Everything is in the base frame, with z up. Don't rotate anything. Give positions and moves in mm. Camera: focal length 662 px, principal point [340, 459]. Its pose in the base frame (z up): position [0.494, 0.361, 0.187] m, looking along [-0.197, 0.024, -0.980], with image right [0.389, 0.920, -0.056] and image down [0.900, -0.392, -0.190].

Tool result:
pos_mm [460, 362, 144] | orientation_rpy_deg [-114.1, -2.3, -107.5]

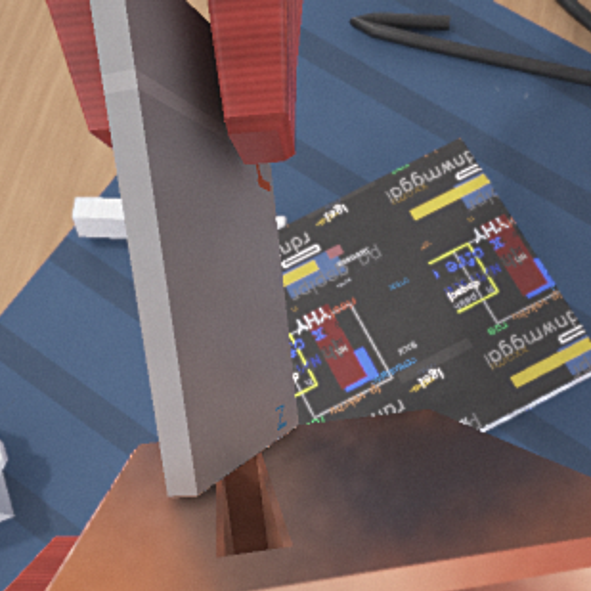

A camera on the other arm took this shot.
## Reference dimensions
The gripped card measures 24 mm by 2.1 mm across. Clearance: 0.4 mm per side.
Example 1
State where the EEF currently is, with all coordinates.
[460, 362, 144]
